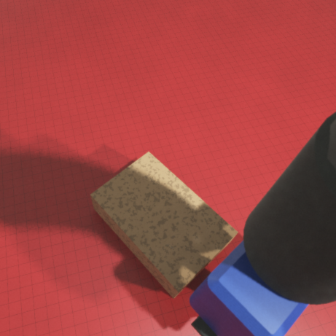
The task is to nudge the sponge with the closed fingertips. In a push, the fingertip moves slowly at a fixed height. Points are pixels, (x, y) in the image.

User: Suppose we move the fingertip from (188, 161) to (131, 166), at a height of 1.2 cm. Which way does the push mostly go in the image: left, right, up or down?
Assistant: left

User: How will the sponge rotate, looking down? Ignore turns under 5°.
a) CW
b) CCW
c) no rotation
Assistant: b
